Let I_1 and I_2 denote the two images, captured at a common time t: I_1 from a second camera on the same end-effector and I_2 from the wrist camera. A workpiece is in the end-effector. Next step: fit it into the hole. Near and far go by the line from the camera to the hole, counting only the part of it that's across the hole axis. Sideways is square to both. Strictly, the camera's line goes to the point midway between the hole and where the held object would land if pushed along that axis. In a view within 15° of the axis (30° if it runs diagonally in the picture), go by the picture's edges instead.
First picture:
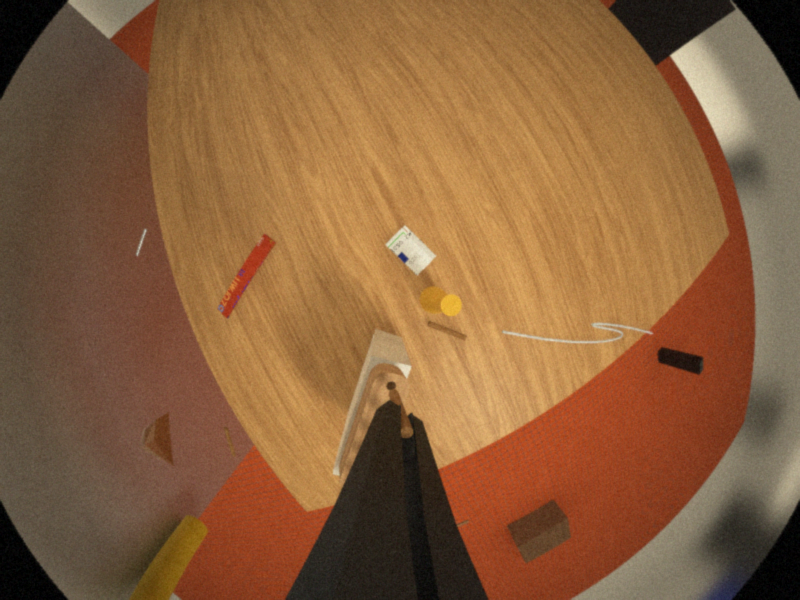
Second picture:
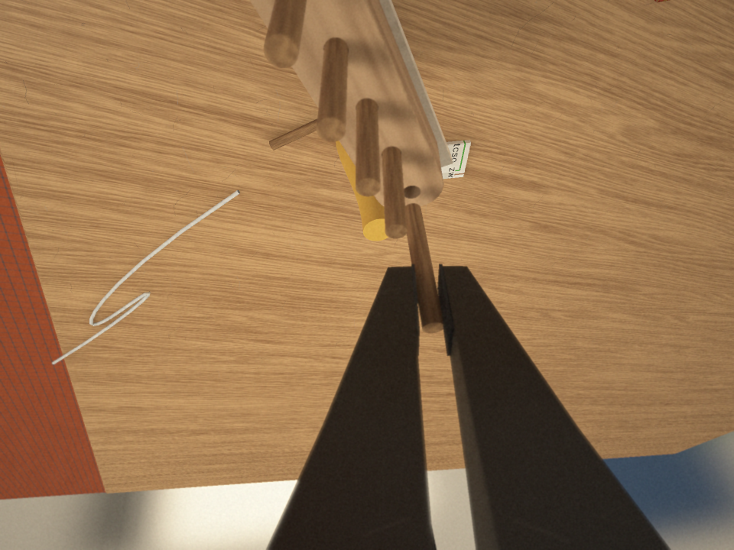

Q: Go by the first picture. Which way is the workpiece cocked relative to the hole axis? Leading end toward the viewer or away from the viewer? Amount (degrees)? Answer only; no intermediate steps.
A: 3° away
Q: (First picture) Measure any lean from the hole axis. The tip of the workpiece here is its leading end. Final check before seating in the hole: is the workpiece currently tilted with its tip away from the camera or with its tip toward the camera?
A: It is tilted with its tip 3° away from the camera.
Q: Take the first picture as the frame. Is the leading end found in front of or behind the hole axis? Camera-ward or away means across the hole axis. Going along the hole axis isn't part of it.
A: behind
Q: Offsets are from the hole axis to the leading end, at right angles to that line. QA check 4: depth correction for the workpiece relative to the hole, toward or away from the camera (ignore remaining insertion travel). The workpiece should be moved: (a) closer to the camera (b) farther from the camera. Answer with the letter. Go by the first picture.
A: a
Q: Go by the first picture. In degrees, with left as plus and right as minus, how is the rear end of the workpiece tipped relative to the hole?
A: +3°
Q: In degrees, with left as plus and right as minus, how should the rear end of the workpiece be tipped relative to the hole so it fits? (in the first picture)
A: -3°
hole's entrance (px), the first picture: (391, 386)
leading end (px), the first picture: (393, 393)
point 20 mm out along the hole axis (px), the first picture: (397, 400)
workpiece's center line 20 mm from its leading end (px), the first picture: (398, 409)
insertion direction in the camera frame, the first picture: [-0.21, -0.10, 0.97]
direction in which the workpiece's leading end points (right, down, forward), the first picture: [-0.15, -0.07, 0.99]
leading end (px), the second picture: (411, 209)
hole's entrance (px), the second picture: (411, 192)
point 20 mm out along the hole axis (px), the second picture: (415, 238)
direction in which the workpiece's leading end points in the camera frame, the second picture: [-0.07, -0.81, 0.58]
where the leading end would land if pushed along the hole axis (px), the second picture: (410, 190)
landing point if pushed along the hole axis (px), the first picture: (390, 387)
